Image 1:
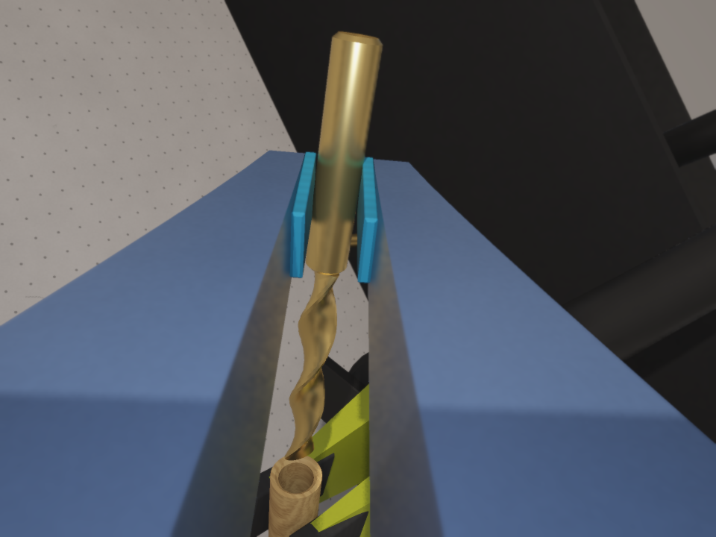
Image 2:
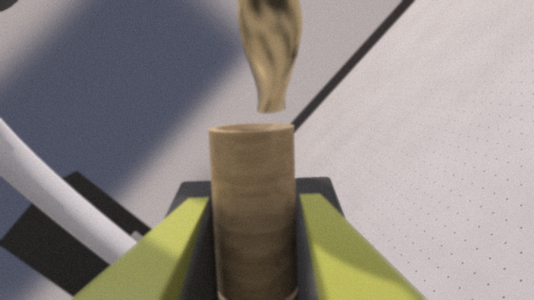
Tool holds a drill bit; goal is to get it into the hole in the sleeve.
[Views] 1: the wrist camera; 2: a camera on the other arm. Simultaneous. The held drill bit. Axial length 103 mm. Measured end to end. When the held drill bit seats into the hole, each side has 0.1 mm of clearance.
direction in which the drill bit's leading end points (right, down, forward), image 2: [0.02, 0.97, 0.24]
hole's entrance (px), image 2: (251, 126)
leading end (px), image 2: (271, 109)
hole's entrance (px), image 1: (296, 475)
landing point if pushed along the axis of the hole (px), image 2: (272, 128)
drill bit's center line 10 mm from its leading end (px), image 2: (270, 38)
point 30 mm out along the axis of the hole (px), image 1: (302, 392)
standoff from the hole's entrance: 3 mm
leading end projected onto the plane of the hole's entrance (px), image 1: (299, 459)
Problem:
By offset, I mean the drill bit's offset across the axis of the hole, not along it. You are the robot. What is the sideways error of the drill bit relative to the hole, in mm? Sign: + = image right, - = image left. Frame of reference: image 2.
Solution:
+3 mm
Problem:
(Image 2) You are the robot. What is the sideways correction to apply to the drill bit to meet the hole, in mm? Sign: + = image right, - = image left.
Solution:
-3 mm
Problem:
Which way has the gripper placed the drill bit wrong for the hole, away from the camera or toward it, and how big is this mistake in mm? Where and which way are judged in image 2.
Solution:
Toward the camera, 4 mm.
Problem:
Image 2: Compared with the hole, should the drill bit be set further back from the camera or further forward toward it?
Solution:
Further back
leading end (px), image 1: (299, 452)
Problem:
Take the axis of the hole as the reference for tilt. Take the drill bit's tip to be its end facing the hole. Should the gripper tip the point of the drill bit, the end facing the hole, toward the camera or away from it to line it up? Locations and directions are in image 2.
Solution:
Toward the camera
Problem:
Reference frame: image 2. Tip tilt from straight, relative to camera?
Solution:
4.4° away from the camera.
